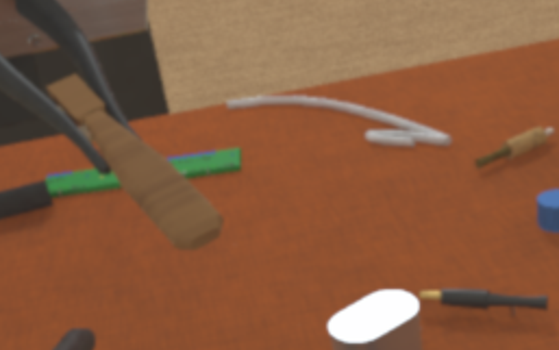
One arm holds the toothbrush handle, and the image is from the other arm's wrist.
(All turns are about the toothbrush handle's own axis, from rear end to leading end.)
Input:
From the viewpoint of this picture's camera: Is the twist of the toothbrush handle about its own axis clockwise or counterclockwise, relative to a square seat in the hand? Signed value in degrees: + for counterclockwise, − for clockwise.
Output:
13
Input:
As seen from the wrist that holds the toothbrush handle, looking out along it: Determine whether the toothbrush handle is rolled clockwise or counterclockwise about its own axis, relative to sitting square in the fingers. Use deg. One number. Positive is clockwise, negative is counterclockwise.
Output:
13
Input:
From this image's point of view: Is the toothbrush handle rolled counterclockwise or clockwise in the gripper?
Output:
counterclockwise
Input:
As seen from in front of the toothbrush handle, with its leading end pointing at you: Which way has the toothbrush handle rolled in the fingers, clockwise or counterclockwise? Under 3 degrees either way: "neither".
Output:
counterclockwise
